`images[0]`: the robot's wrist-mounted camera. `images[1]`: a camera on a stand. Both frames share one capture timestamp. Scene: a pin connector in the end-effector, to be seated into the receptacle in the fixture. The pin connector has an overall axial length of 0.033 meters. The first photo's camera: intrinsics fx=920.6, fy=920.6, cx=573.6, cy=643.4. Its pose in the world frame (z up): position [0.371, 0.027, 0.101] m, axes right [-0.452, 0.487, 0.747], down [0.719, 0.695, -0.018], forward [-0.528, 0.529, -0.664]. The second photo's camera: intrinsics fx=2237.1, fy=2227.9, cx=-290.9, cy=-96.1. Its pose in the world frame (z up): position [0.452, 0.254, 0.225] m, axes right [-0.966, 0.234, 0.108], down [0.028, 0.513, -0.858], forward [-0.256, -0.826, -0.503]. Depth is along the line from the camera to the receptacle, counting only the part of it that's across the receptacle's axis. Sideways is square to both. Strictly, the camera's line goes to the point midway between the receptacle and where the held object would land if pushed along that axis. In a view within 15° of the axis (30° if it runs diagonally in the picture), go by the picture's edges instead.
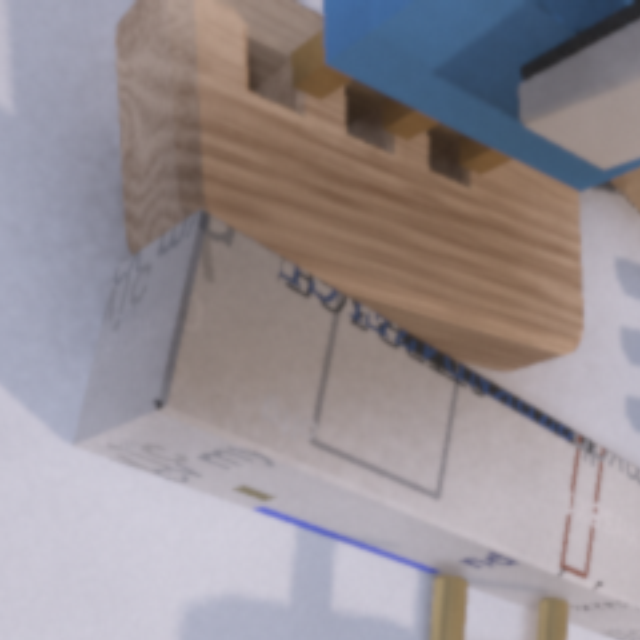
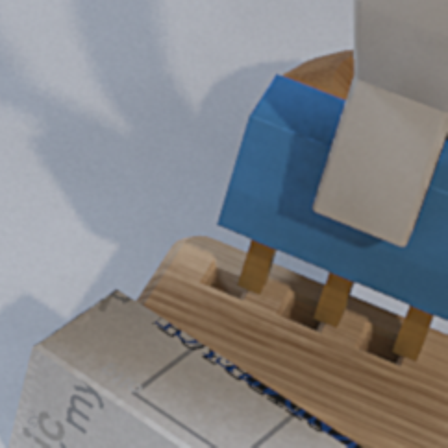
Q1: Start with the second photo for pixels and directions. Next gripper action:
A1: Move the pin connector 3 mm left. Then push it straight in.

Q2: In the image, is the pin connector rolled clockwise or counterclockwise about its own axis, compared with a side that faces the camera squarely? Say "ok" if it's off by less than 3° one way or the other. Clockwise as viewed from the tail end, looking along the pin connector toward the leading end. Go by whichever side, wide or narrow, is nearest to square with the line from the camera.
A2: clockwise

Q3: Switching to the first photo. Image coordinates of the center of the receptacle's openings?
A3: [369, 114]

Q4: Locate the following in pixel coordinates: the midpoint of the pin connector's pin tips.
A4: [395, 119]

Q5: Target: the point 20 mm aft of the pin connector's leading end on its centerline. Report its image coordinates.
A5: [516, 48]

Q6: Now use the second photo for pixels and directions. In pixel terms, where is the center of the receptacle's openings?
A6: [304, 311]

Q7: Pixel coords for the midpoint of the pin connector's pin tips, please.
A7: [328, 316]

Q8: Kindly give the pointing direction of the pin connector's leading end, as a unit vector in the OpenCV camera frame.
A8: [-0.11, 0.85, 0.52]

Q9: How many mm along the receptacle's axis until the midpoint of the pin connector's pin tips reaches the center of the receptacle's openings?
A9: 0 mm

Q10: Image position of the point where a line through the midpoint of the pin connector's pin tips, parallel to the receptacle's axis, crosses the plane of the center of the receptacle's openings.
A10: [327, 318]

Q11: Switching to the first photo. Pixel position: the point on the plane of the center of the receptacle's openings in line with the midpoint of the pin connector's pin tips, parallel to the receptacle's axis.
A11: [393, 121]

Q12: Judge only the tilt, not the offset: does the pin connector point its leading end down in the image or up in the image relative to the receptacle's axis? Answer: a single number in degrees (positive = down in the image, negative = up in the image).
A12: -1.3
